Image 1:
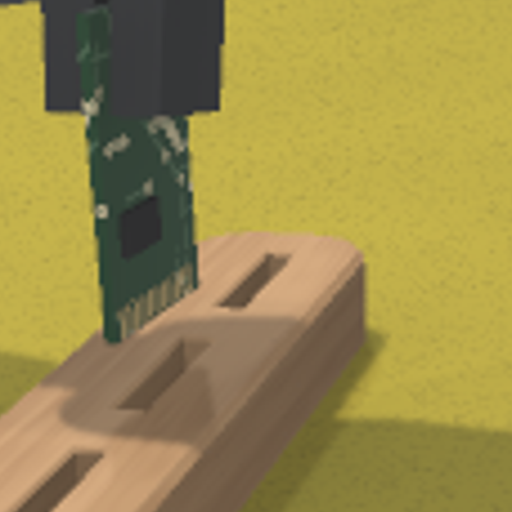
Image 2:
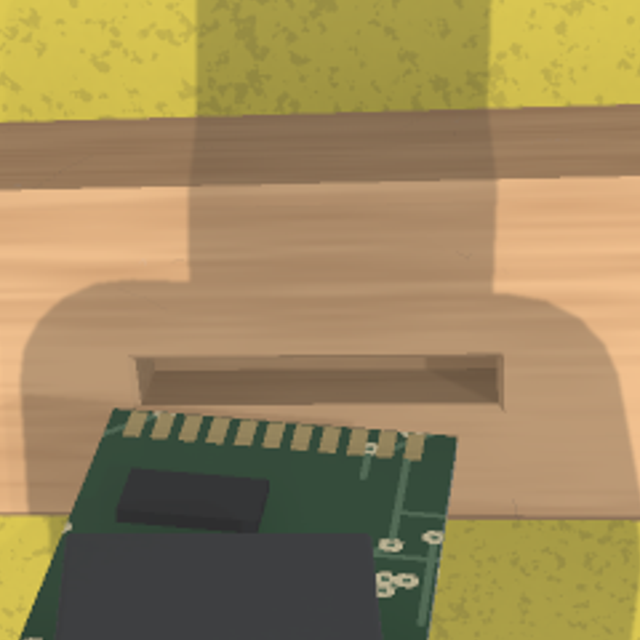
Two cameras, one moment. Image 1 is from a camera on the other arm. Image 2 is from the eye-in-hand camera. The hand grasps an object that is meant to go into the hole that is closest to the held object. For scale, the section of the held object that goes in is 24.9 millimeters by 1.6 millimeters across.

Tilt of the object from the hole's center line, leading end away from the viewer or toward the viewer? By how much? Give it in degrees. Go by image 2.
Away, 1°
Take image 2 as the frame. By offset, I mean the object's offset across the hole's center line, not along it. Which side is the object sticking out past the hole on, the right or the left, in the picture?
left
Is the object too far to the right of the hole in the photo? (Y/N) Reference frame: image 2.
N
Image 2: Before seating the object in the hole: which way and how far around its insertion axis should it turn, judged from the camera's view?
counterclockwise 6°
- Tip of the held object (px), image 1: (154, 315)
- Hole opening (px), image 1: (165, 371)
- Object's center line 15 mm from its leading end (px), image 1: (144, 199)
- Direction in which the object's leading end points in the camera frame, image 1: [0.03, 0.92, 0.40]
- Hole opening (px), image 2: (314, 384)
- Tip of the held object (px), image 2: (284, 430)
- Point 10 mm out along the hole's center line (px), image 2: (295, 453)
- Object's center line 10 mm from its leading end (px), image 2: (264, 501)
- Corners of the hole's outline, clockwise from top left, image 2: (133, 362), (496, 359), (497, 407), (140, 408)
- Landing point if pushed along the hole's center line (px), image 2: (299, 377)
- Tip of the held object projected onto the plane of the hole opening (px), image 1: (158, 373)
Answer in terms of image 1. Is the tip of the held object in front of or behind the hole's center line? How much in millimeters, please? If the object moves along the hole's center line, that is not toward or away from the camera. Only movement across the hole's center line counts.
In front, 0.8 mm
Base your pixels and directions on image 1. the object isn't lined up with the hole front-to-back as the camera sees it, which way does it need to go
back, away from the camera
